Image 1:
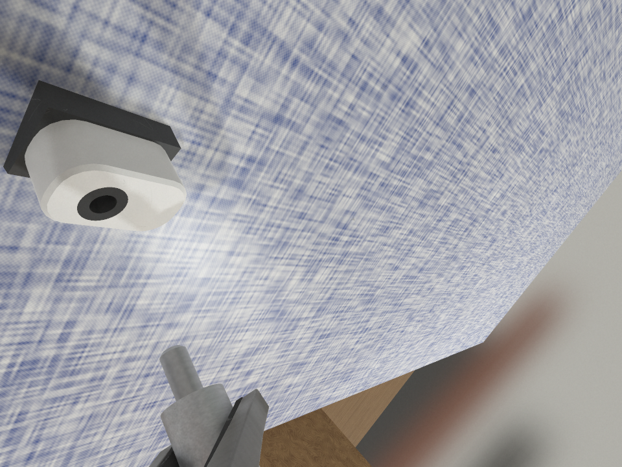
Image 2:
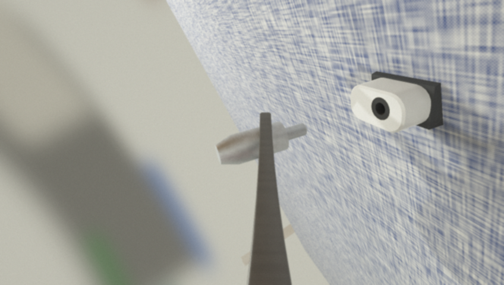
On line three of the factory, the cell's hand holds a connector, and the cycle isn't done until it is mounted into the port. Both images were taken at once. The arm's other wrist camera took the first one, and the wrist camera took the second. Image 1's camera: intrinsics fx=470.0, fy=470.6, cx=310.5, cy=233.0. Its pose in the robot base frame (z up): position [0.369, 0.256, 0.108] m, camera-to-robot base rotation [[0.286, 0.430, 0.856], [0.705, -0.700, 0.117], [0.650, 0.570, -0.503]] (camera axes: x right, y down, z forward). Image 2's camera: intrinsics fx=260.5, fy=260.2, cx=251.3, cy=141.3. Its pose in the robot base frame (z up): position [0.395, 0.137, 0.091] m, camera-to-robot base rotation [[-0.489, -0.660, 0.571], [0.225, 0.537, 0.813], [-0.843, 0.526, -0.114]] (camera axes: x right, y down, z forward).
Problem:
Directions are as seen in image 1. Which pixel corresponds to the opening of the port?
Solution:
[103, 204]

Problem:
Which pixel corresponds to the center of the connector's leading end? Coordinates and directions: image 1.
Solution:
[171, 350]

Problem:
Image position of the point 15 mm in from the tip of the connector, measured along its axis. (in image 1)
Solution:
[200, 420]

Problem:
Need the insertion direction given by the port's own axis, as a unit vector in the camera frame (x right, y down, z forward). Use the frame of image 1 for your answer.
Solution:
[-0.50, -0.76, 0.42]

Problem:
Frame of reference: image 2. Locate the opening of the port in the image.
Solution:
[380, 108]

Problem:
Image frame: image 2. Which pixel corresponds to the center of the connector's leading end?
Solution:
[305, 128]

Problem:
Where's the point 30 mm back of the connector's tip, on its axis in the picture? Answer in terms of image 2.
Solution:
[239, 148]

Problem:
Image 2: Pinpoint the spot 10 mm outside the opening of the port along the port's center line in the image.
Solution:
[362, 115]

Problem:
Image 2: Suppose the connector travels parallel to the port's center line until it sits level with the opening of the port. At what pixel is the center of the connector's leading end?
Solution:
[375, 104]

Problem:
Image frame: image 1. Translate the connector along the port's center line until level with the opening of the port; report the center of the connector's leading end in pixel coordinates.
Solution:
[111, 210]

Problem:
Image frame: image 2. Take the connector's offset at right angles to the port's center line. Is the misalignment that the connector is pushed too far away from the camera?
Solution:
Yes

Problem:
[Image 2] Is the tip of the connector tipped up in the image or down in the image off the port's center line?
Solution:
down

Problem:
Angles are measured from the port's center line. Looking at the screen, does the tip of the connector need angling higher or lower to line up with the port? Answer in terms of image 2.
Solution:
Higher

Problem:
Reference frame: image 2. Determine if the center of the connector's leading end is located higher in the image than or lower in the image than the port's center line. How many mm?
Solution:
higher, 3 mm

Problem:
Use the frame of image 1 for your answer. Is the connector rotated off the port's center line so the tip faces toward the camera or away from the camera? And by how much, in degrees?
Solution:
toward, 2°

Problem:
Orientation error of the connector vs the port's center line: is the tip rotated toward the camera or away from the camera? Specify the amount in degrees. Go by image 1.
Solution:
toward, 2°
